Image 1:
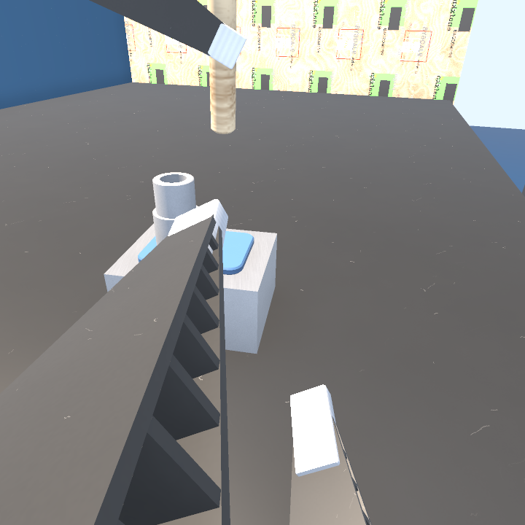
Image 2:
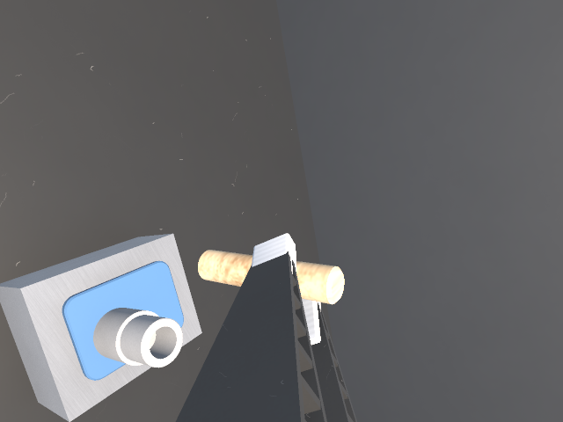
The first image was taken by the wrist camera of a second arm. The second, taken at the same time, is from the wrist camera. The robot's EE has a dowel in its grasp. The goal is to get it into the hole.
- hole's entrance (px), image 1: (173, 178)
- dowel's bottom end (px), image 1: (223, 130)
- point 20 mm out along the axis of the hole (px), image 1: (169, 140)
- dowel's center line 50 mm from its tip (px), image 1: (222, 29)
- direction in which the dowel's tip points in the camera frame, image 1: [-0.05, 0.77, 0.63]
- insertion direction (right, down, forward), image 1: [-0.02, 0.87, 0.50]
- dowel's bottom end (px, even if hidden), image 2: (206, 264)
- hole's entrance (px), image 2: (163, 342)
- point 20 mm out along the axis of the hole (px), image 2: (190, 348)
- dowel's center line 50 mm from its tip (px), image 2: (302, 280)
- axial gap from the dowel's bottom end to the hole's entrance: 19.7 mm
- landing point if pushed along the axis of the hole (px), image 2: (180, 264)
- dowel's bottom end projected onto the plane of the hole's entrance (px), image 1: (224, 164)
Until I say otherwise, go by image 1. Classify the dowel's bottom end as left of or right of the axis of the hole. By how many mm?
right, 28.4 mm
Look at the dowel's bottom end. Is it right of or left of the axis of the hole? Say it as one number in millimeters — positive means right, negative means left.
28.4
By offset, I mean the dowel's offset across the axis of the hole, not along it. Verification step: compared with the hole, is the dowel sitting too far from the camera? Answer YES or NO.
YES
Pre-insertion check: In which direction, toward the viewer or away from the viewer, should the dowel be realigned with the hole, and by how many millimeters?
Toward the viewer, 22.2 mm
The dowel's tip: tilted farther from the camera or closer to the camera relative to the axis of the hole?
farther
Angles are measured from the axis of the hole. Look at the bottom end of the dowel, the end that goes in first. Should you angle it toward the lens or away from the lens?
toward
